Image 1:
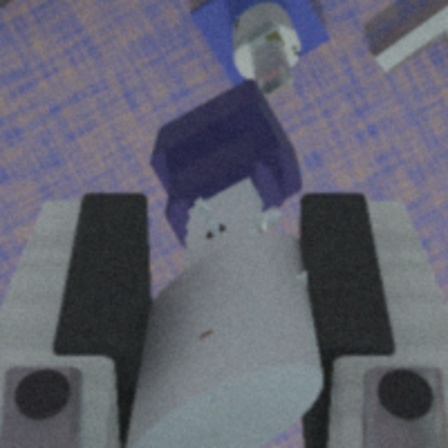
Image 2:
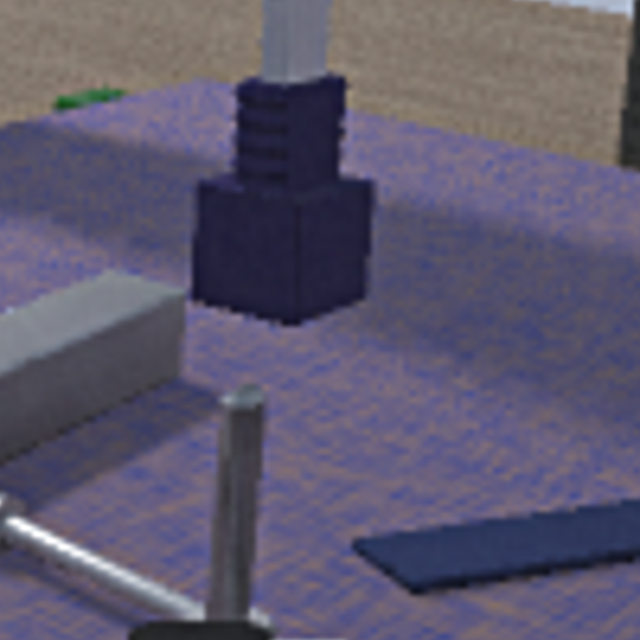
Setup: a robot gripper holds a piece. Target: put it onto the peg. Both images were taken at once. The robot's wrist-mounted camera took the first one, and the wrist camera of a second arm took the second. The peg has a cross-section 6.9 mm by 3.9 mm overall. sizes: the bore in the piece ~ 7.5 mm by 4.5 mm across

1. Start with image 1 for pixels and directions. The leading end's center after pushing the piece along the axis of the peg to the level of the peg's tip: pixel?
(226, 129)
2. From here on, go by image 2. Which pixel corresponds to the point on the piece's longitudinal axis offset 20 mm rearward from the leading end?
(288, 142)
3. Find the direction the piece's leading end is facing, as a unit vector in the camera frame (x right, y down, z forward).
[-0.03, 0.99, 0.17]
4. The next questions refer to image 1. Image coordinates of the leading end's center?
(227, 142)
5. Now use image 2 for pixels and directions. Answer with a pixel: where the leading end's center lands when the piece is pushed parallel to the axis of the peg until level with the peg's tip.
(273, 362)
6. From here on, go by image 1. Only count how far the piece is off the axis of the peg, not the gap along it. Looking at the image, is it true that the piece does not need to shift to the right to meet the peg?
No
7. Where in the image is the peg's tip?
(275, 83)
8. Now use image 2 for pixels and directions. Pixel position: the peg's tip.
(245, 390)
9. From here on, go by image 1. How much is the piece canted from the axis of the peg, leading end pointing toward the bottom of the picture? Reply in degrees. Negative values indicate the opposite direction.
-2
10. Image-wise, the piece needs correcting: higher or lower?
Higher
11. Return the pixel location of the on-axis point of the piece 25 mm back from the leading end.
(226, 199)
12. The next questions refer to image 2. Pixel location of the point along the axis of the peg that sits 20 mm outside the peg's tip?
(257, 229)
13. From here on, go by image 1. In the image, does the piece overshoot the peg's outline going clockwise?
Yes.
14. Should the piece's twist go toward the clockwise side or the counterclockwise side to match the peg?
counterclockwise
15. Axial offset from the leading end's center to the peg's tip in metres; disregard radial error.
0.0080 m
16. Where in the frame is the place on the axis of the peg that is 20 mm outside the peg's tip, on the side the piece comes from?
(282, 111)
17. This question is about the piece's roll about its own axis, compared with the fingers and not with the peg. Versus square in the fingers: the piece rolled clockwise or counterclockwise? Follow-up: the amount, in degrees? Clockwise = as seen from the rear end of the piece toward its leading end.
29° counterclockwise
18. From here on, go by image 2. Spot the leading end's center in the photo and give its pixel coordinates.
(278, 300)
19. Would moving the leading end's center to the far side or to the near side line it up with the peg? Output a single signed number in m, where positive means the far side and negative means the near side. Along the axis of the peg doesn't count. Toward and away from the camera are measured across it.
-0.0109
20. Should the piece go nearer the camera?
Yes
